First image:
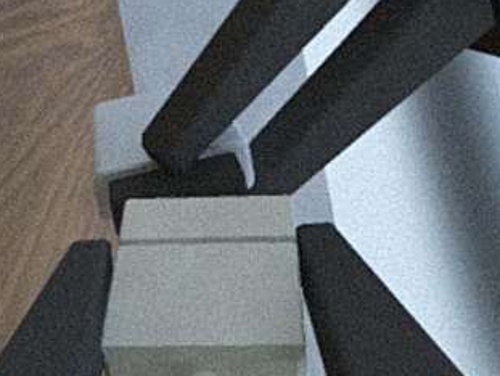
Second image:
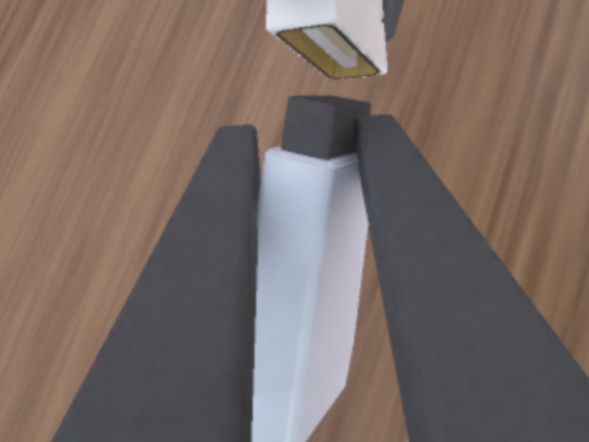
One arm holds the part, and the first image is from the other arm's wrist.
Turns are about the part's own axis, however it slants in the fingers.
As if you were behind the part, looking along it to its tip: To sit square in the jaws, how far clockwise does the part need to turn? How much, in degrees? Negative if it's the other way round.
18
